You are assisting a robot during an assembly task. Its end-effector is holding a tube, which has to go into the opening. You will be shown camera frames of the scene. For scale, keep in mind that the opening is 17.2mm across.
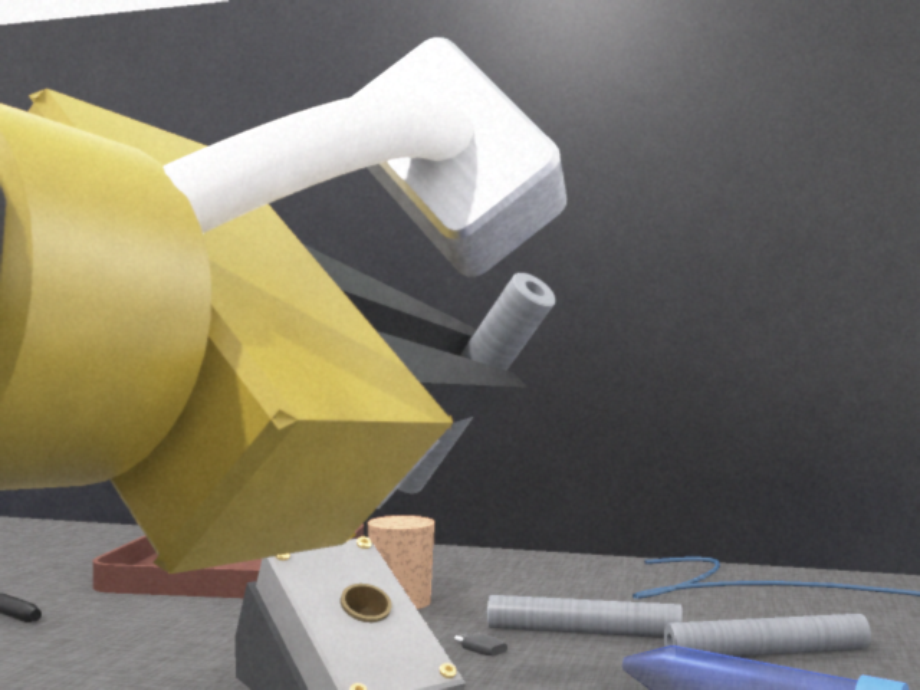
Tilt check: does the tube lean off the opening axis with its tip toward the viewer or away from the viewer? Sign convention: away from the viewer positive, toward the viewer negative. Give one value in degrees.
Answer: 7
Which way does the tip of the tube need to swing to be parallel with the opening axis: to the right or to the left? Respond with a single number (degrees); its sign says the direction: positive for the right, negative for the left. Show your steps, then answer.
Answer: Tip at x=404, y=476
50 mm back along its center line: x=470, y=381
If it were straight, that would be at x=438, y=358
The difference has a component of 36.9 px to the right
At about 2.91 px/mm, that's 36.9 / 2.91 = 12.7 mm
Its back end leans asin(12.7 / 50) = 15° that way, so its tip points to the left
Final answer: 15
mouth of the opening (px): x=366, y=600
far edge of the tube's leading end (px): x=408, y=463
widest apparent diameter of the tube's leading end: 43 px
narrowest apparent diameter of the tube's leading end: 27 px
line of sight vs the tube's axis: 52 degrees
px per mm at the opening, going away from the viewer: 1.7
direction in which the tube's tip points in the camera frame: [-0.48, 0.72, 0.51]
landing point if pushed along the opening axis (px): x=368, y=599
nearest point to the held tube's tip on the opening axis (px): x=402, y=477
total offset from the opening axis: 1.1 mm
